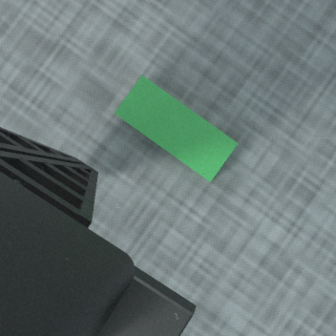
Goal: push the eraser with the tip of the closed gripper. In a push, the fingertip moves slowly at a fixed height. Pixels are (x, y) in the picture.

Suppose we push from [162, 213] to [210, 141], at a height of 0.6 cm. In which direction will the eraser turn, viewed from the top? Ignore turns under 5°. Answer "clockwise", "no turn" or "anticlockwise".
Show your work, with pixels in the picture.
In the picture, it goes mostly up.
The center of mass is at [177, 129].
The push's line passes right of the center of mass.
Pushing up, right of the center of mass, turns it counterclockwise.
Answer: anticlockwise
